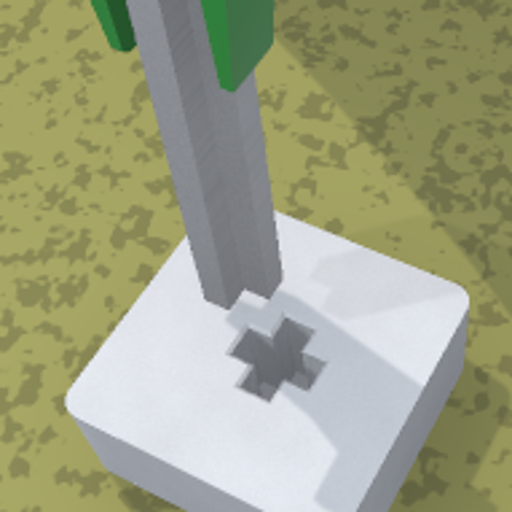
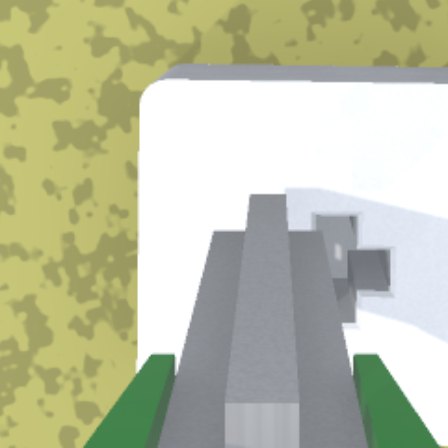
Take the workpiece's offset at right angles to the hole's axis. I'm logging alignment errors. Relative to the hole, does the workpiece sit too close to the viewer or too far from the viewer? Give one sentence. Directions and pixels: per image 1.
It sits too far from the viewer.
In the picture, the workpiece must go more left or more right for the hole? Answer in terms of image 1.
More right
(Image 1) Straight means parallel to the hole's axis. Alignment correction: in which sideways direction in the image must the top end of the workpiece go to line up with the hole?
Left
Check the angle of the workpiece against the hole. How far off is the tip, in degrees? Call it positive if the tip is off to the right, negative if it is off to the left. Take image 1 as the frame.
-2°
